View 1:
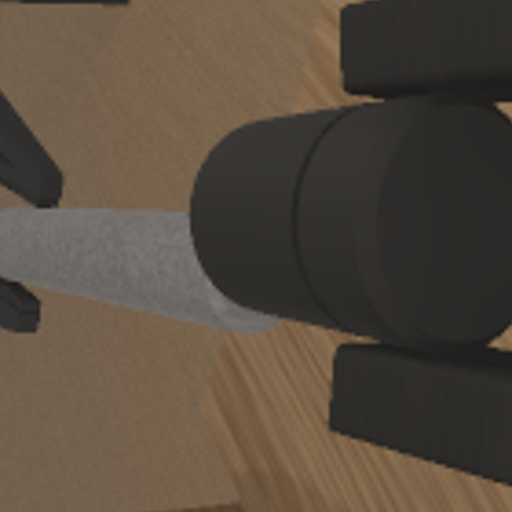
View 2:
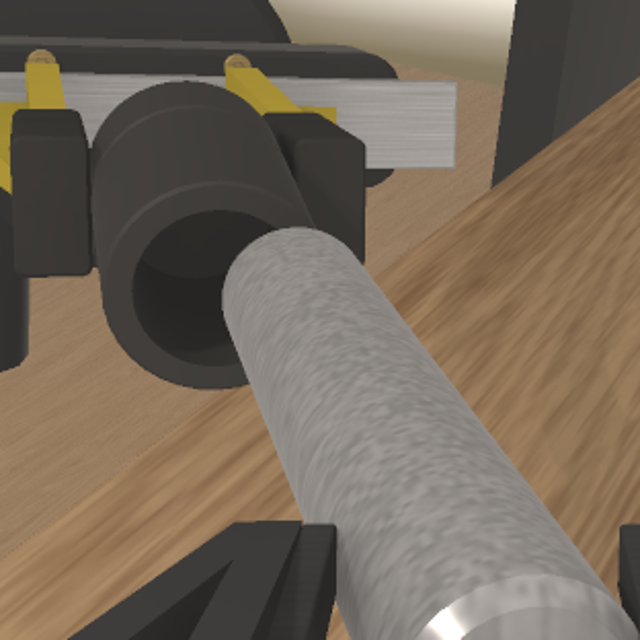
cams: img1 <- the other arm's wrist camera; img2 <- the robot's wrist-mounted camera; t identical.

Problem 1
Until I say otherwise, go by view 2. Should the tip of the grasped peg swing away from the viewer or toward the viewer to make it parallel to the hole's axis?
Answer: Toward
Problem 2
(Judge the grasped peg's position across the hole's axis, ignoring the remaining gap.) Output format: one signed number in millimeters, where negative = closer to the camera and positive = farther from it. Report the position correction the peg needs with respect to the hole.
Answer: -2
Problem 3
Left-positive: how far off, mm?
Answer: -7 mm
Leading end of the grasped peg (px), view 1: (259, 275)
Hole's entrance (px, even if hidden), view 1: (274, 216)
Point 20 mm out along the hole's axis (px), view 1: (210, 214)
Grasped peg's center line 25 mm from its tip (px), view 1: (166, 263)
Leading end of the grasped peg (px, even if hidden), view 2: (294, 295)
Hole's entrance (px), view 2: (219, 289)
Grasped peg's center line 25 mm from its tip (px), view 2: (333, 365)
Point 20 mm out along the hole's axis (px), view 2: (241, 369)
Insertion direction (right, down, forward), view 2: [-0.29, -0.43, 0.85]
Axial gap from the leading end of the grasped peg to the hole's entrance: 3 mm
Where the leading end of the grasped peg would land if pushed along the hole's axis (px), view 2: (290, 285)
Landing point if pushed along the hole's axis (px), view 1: (269, 277)
